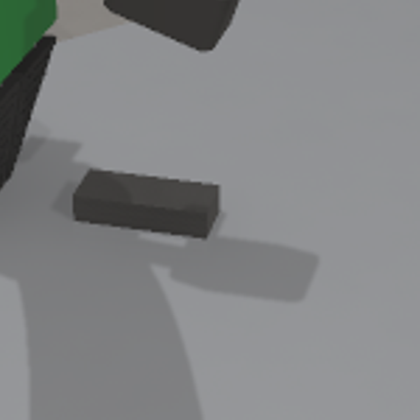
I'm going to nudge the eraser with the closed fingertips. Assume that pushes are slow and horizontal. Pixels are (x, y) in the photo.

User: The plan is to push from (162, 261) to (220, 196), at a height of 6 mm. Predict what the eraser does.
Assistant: It slides, and turns counterclockwise by about 50° (seen from above).
